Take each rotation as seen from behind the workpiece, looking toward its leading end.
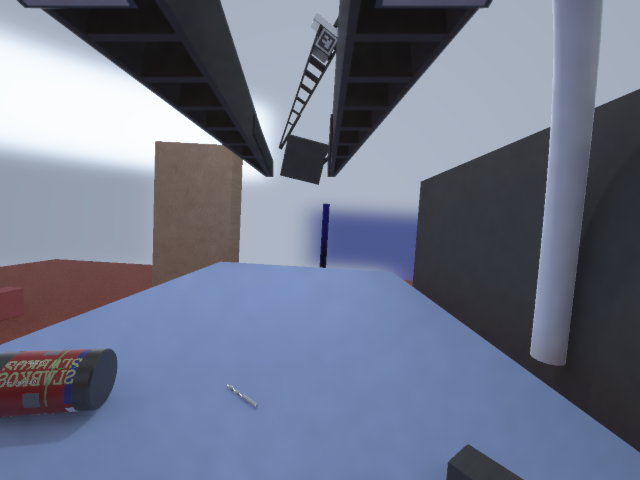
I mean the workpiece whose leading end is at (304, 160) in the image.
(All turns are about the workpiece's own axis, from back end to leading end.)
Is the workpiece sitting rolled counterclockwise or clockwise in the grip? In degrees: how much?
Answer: Clockwise, 18 degrees
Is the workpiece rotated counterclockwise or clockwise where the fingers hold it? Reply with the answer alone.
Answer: Clockwise
